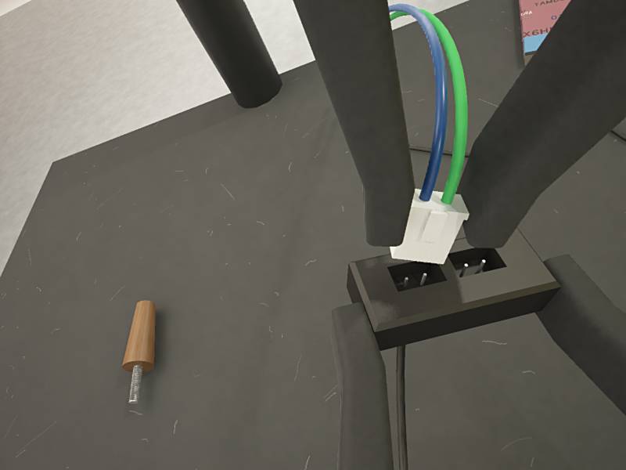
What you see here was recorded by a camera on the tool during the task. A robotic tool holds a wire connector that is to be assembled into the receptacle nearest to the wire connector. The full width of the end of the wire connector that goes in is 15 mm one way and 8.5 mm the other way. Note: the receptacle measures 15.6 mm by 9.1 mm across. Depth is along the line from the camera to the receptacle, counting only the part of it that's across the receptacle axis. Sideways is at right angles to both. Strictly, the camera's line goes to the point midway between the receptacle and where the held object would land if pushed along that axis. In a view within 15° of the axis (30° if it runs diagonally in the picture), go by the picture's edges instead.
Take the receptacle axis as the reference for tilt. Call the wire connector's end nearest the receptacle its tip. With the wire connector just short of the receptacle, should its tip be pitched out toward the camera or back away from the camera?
Back away from the camera
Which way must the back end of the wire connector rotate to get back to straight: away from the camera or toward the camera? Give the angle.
Toward the camera, 14°
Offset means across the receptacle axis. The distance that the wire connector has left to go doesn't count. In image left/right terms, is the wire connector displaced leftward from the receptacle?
Yes
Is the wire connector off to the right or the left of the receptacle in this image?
The left
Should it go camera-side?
Yes.
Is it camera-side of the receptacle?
No.
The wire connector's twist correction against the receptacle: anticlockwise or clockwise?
The twist correction is anticlockwise.
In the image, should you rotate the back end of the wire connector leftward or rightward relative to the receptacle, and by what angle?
Leftward, 4°
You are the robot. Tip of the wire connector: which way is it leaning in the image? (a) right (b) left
b
